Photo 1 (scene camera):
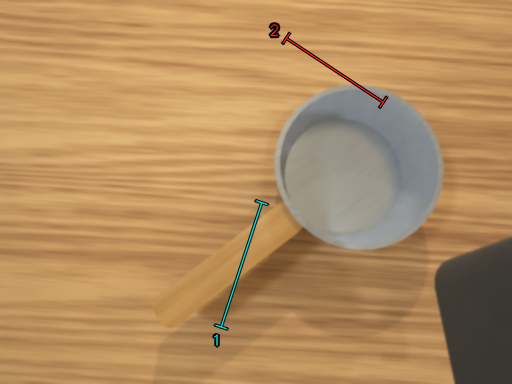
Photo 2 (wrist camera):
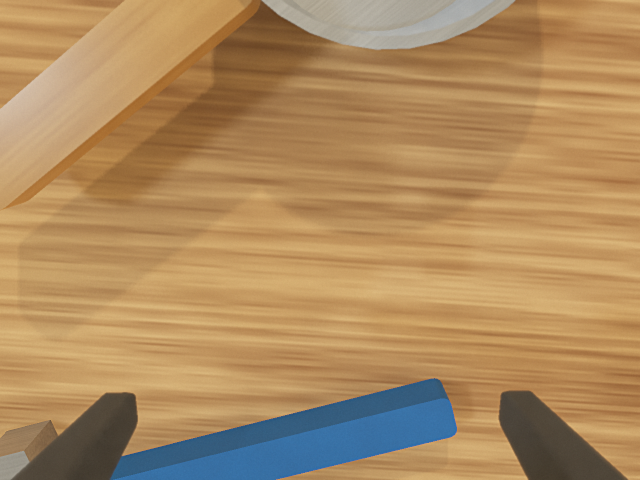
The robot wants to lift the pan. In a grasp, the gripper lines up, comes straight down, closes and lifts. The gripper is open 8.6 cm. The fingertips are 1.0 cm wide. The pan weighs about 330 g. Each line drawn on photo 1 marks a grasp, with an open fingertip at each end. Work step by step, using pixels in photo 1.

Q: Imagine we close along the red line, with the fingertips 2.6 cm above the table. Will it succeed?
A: Open fingertips: (286, 38) and (383, 102)
Way in: a finger hits the pan at (390, 97).
Answer: No
